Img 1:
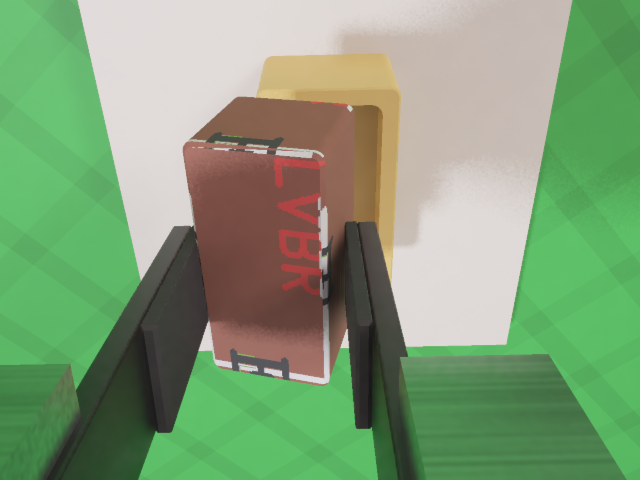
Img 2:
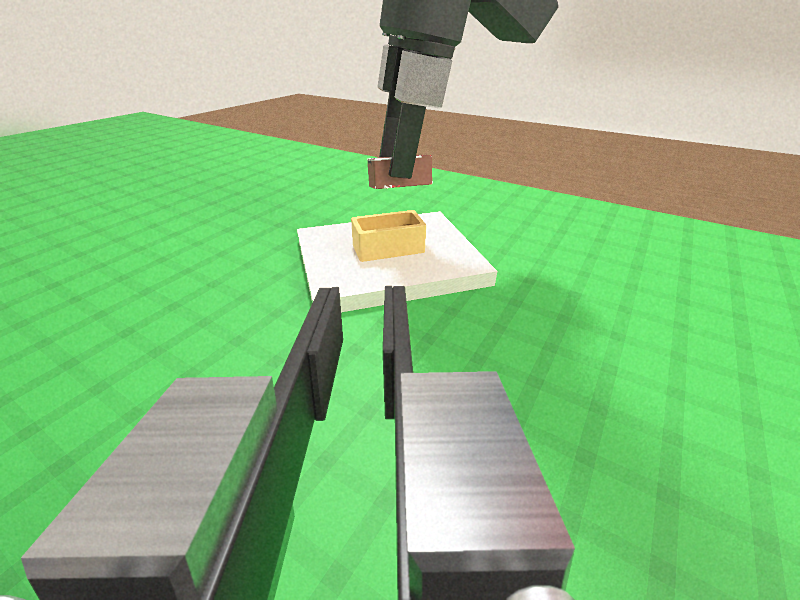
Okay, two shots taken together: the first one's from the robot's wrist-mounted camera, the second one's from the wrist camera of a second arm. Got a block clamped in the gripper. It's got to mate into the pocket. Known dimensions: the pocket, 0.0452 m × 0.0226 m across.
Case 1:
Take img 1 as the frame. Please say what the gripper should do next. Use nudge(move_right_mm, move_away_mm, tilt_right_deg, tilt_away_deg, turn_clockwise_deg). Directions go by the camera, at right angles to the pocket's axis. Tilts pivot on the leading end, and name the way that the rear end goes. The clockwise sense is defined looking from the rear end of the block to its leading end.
nudge(6.5, 11.1, 15, 1, 0)
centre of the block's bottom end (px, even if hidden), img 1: (297, 214)
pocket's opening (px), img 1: (329, 201)
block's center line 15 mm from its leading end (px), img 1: (271, 258)
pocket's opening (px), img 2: (388, 221)
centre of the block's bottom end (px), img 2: (400, 185)
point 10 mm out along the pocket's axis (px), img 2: (388, 208)
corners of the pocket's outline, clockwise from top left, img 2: (356, 218), (411, 211), (421, 223), (362, 231)
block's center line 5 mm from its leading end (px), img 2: (400, 178)
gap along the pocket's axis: 24.3 mm
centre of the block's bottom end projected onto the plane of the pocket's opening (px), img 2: (399, 216)
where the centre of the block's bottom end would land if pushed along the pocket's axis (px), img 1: (300, 156)
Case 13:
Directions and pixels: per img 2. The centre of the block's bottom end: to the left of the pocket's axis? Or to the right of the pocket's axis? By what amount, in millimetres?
9.0 mm right
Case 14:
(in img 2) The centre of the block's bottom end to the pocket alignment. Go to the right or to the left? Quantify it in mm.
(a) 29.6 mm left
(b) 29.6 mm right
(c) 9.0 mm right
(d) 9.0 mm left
d
